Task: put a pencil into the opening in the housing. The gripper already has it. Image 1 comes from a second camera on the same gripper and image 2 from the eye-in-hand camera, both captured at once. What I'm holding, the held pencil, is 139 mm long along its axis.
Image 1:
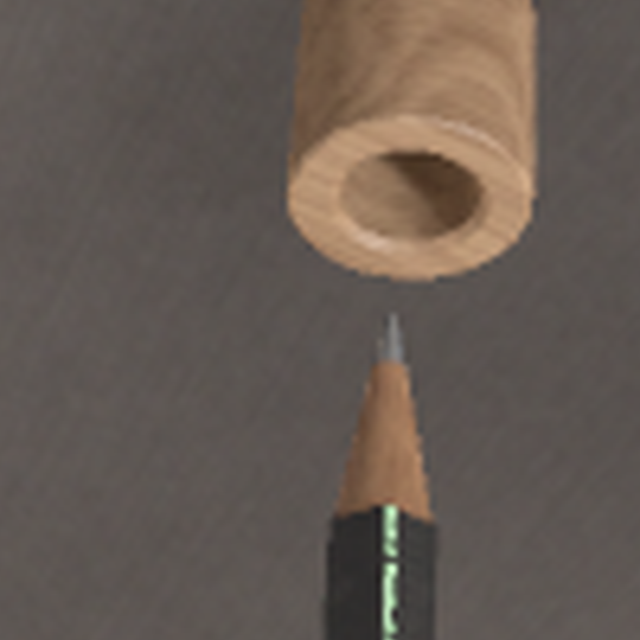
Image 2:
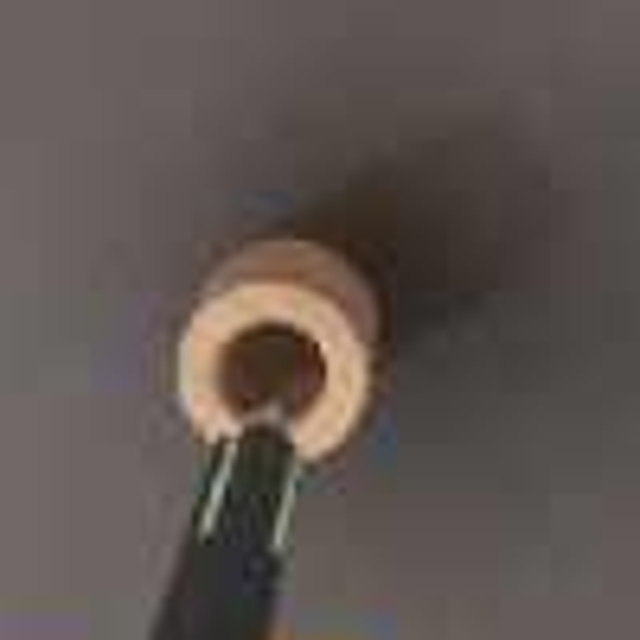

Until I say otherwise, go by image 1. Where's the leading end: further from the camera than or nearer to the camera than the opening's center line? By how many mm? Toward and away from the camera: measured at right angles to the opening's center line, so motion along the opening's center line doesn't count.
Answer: 0.2 mm further
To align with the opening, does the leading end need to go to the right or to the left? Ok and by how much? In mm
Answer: 1.1 mm right
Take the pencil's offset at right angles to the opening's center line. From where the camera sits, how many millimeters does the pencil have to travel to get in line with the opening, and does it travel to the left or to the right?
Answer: 1.1 mm, to the right
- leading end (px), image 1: [390, 320]
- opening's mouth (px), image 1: [409, 203]
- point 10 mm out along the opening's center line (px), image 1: [405, 291]
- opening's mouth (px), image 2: [273, 374]
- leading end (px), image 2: [274, 406]
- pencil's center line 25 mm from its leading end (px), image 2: [255, 477]
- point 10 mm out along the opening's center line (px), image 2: [266, 399]
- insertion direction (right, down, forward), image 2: [0.02, -0.33, 0.94]
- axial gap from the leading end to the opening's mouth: 13.0 mm
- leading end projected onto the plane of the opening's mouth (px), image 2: [283, 374]
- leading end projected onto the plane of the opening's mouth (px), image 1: [396, 204]
